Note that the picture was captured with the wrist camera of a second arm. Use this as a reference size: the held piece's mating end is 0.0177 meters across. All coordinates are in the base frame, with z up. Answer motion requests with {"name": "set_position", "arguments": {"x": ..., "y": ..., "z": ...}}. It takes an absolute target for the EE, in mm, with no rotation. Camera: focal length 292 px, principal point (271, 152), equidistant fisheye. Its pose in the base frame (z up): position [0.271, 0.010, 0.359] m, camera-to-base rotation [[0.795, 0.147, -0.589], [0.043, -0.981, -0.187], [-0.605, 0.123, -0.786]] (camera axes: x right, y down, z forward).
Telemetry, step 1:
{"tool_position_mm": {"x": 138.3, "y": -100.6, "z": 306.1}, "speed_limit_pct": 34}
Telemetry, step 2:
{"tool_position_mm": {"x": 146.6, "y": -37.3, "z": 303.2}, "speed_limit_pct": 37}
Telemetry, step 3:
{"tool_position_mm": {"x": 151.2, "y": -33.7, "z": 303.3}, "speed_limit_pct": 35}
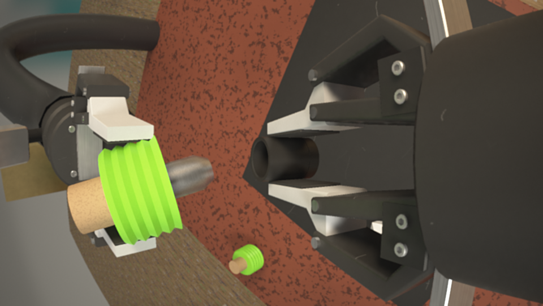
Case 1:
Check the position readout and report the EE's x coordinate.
151.2
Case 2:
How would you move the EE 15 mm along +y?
{"name": "set_position", "arguments": {"x": 151.2, "y": -18.7, "z": 303.3}}
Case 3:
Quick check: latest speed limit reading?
35%
